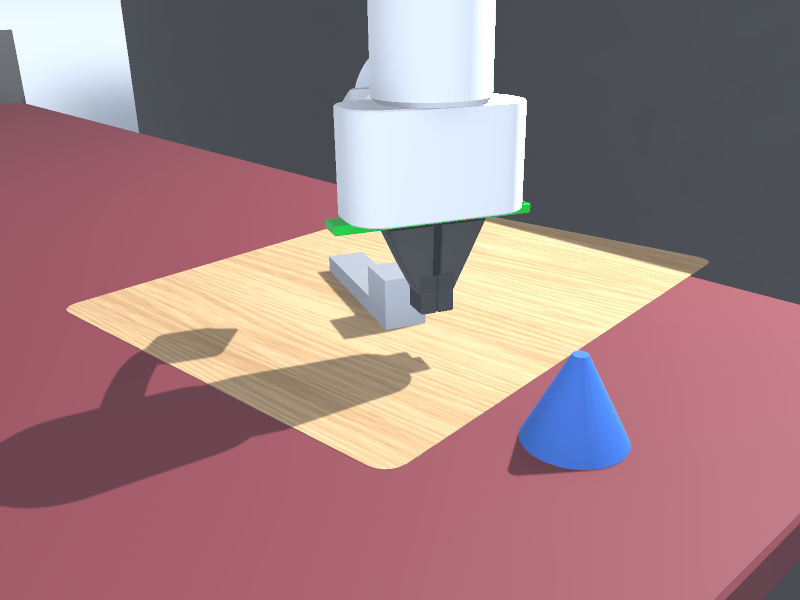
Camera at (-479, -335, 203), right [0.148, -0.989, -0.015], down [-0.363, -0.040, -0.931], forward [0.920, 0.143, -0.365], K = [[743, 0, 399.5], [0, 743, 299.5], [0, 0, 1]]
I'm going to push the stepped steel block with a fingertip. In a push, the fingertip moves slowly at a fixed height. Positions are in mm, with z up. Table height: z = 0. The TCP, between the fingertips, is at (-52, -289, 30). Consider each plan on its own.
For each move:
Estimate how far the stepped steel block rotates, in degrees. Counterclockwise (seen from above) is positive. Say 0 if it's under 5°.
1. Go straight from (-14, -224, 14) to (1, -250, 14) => 18
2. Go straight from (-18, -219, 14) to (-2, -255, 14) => 21
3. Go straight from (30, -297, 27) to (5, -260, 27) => -18
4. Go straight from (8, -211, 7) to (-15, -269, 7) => 33
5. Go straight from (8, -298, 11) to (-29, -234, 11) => -44
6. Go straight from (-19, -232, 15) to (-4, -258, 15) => 21
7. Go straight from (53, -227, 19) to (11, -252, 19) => 0
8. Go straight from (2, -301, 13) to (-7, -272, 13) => -16
